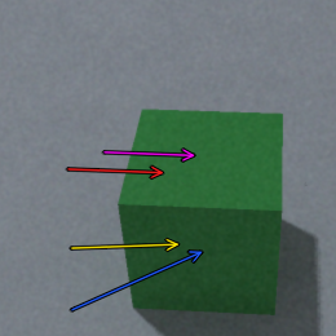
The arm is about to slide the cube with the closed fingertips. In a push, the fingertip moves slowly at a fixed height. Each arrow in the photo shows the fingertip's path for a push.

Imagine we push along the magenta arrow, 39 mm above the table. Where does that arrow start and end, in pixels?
From [104, 152] to [193, 155]

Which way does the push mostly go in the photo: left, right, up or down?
right

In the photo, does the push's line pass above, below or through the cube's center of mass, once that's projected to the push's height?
Above it

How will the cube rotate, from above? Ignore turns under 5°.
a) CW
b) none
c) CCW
a
